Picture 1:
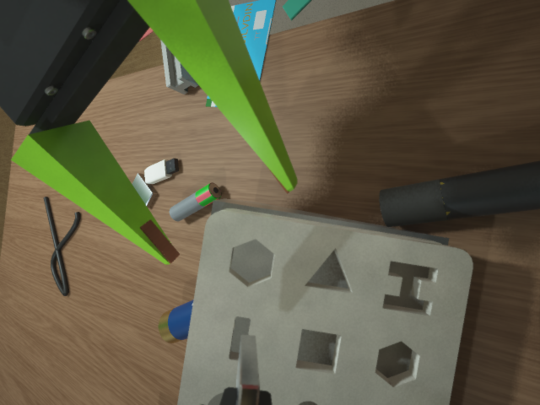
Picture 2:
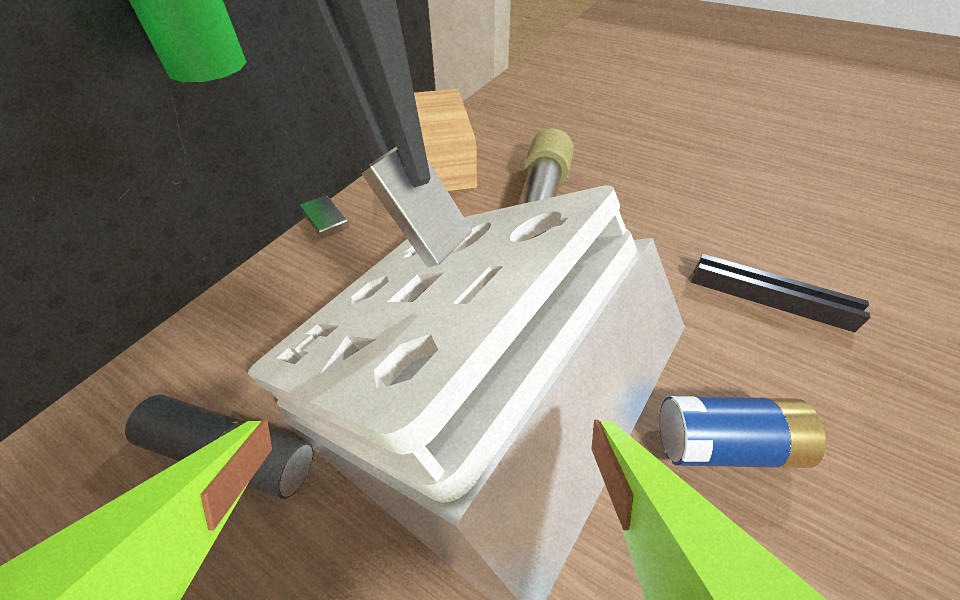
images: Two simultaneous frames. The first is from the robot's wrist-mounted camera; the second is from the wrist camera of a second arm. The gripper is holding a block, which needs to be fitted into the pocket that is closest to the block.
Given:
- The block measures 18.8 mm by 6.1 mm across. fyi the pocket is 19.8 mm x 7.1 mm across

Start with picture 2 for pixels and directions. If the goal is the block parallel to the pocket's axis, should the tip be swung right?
no
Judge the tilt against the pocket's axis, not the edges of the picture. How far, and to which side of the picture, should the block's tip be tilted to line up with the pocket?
3.2° to the left
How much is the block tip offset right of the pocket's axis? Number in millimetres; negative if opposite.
-1.9
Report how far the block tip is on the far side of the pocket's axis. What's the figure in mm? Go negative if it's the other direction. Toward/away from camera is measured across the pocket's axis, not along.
3.4
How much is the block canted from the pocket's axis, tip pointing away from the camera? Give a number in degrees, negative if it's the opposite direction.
-3.0
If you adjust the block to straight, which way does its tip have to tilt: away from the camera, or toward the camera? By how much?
Away from the camera, 3.0 degrees
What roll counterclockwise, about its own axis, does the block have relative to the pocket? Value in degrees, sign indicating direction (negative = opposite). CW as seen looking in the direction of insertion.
3.3
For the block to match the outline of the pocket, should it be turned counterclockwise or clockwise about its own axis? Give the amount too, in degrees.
clockwise, 3.3 degrees
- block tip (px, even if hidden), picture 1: (246, 357)
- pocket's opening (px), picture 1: (239, 338)
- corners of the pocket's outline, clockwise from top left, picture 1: (235, 316), (250, 318), (244, 361), (228, 359)
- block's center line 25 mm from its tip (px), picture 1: (246, 398)
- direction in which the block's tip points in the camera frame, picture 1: [-0.07, -0.02, 1.00]
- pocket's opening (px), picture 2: (478, 284)
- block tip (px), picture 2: (451, 249)
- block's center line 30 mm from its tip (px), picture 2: (394, 164)
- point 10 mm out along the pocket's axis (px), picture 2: (463, 258)
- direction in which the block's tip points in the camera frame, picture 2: [0.52, 0.78, 0.35]
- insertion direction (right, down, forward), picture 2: [0.46, 0.79, 0.40]
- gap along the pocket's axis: 13.3 mm
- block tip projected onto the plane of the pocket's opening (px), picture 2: (471, 284)
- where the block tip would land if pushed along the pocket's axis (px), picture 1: (248, 341)
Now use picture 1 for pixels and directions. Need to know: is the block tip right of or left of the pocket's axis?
right
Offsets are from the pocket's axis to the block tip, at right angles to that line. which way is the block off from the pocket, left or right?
right
